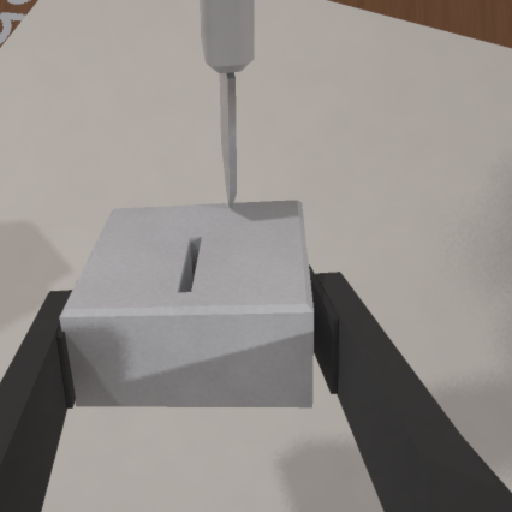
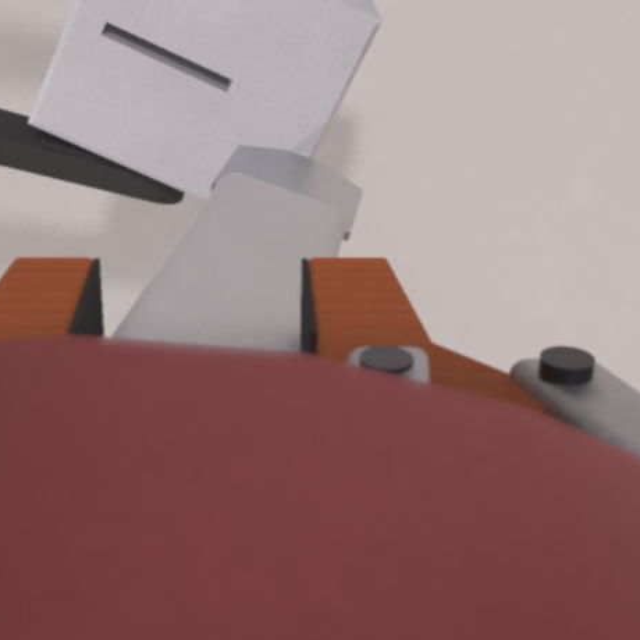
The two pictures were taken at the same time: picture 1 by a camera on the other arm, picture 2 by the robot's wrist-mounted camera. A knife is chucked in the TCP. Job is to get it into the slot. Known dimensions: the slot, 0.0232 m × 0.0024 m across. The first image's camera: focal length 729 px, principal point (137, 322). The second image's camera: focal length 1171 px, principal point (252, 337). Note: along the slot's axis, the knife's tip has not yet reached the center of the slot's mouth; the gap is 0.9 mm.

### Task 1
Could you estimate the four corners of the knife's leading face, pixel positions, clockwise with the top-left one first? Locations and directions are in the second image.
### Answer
(288, 150), (325, 163), (323, 167), (286, 153)

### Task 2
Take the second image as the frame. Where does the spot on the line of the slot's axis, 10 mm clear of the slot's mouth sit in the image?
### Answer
(162, 71)

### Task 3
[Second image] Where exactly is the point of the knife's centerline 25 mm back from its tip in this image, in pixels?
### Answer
(285, 201)

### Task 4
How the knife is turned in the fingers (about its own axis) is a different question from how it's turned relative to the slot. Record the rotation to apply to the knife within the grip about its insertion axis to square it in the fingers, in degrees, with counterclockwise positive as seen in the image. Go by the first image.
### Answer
+18°

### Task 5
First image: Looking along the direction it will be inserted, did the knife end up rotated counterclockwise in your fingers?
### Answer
No

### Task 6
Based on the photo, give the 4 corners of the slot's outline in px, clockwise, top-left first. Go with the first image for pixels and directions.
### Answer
(189, 237), (201, 236), (191, 292), (177, 292)

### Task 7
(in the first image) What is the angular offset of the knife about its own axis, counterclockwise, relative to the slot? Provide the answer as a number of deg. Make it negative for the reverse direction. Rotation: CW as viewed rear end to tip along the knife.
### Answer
7

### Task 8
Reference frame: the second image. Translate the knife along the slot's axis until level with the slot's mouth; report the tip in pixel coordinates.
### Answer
(305, 157)

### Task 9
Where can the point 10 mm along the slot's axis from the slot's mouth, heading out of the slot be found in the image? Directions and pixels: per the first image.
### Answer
(186, 211)

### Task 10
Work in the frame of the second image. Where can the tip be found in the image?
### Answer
(305, 158)

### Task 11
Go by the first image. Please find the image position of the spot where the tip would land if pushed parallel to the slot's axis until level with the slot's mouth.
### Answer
(229, 203)

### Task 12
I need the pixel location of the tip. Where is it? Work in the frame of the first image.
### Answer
(229, 199)

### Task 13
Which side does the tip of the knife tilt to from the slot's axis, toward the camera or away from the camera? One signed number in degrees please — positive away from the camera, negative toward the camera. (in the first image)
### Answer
9

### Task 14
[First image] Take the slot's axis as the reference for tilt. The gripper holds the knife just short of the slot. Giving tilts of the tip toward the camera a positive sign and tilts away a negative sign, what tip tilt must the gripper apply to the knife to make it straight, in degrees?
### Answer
+9°

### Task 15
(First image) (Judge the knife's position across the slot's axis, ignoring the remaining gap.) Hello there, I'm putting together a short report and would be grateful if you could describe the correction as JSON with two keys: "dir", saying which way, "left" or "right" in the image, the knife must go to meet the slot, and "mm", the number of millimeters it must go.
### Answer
{"dir": "left", "mm": 8.3}

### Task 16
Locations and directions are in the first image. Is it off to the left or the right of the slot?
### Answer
right

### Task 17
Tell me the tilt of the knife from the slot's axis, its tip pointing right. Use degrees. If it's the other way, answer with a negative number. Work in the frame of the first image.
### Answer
-1

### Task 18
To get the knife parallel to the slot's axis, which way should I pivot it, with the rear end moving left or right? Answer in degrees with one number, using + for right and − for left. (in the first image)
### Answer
-1

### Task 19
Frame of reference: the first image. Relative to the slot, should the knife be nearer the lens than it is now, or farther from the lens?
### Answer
Nearer

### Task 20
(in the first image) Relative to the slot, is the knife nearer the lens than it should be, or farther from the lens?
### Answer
Farther

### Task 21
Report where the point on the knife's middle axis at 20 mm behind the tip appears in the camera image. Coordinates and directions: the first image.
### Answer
(227, 110)

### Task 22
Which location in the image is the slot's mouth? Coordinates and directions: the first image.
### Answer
(190, 262)

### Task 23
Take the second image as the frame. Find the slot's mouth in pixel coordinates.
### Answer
(167, 57)

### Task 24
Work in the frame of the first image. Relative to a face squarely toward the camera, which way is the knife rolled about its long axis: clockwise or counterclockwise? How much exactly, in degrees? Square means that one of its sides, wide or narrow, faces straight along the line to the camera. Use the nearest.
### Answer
4° counterclockwise
